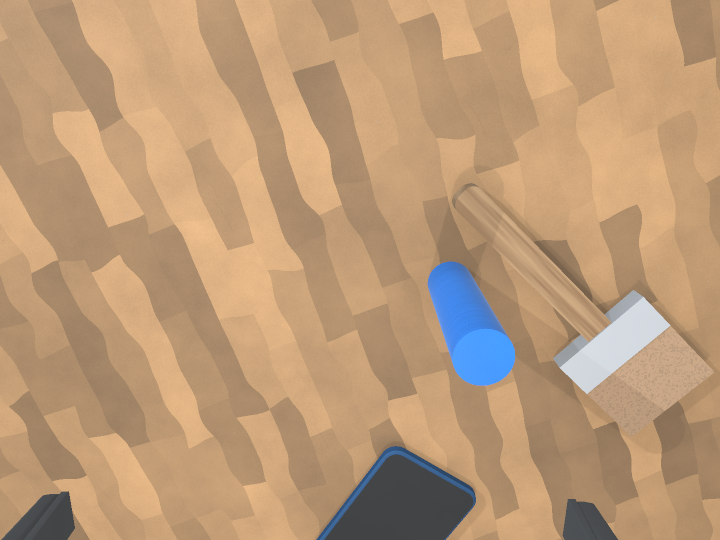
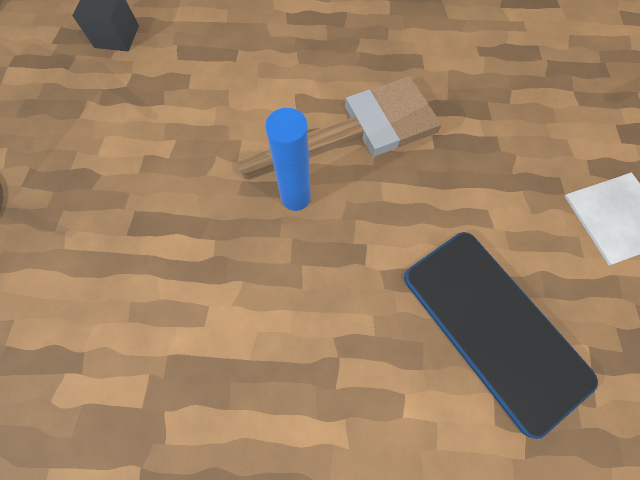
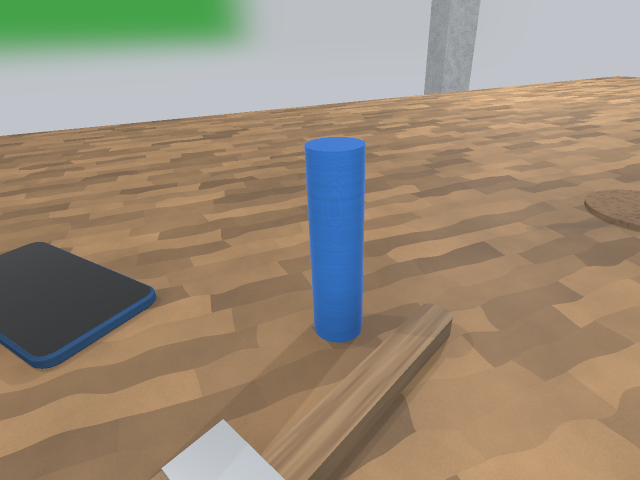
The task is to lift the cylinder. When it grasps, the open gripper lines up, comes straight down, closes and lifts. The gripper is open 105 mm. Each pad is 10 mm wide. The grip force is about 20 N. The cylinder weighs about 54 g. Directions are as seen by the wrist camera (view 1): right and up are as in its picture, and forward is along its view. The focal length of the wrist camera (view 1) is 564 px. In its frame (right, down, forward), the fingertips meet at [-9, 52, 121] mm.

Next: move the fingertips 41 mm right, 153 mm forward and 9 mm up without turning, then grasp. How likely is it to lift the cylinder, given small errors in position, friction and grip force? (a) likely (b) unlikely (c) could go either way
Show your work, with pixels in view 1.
Open fingertips: [318, 356] and [535, 359]
Their height above the table: 78 mm
Way in: clear.
The fingers overlap it by 26 mm from their tips.
They only catch its edge, so the first finger pushes it aside.
Answer: b

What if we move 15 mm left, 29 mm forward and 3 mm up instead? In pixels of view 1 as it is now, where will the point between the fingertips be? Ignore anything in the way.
[271, 454]

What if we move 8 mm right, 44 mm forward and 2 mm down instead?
[357, 456]

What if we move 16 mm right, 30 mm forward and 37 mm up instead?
[385, 325]

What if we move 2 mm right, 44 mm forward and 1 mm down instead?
[334, 450]

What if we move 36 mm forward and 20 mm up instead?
[327, 385]
